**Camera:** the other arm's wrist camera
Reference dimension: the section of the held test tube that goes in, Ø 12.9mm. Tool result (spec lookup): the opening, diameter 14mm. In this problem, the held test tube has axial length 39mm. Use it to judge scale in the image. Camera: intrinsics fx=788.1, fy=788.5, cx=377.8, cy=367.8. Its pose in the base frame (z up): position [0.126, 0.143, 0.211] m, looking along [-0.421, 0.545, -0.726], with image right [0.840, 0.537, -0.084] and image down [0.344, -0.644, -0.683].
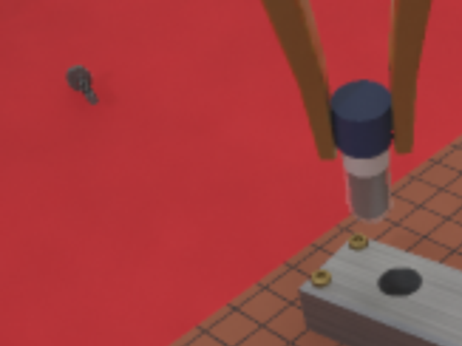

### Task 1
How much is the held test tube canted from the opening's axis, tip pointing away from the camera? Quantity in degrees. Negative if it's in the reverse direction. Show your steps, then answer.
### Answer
Tip at (370, 208)
30 mm back along its center line: (363, 129)
If it were straight, that would be at (360, 115)
The difference has a component of 11.9 px towards the camera
At about 1.93 px/mm, that's 11.9 / 1.93 = 6.2 mm
Its top leans asin(6.2 / 30) = 12° that way, so its tip points away from the camera
So: 12

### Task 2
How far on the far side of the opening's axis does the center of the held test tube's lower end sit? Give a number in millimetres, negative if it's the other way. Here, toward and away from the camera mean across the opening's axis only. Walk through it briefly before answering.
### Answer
Tip at (370, 208), opening at (400, 281)
Gap along the axis ≈ 22.9 mm
Pushed straight in, it lands at (377, 268)
Its miss has a component of 15.6 px away from the camera
Scale that way ≈ 2.06 px/mm
Offset = 15.6 / 2.06 = 7.6 mm
So: 7.6

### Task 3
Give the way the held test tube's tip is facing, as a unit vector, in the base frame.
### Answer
[-0.14, 0.16, -0.98]

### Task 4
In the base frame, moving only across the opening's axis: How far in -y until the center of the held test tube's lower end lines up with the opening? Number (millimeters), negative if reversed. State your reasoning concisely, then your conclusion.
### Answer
Move right ≈ 6.7 mm, along [0.81, 0.58, 0.00]
Move away from the camera ≈ -7.6 mm, along [-0.58, 0.81, 0.00]
y: 6.7 × 0.58 + -7.6 × 0.81 = -2.3 mm
So: 2.3

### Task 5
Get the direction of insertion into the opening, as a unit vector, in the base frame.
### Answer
[0.00, 0.00, -1.00]

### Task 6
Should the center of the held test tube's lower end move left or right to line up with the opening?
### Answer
right

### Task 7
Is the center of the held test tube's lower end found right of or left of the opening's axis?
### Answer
left

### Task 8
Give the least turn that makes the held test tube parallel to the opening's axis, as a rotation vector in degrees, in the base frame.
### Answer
[-9, -8, 0]

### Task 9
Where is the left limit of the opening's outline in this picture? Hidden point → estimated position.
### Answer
(377, 284)

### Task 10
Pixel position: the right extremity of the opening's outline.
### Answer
(422, 279)

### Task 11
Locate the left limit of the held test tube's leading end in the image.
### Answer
(350, 210)

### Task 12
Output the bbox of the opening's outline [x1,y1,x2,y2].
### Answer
[377, 267, 422, 296]

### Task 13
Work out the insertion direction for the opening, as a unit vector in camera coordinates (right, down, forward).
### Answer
[0.08, 0.68, 0.73]

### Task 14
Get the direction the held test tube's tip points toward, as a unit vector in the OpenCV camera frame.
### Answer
[0.05, 0.52, 0.85]

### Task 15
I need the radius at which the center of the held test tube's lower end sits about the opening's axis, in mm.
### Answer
10.1 mm
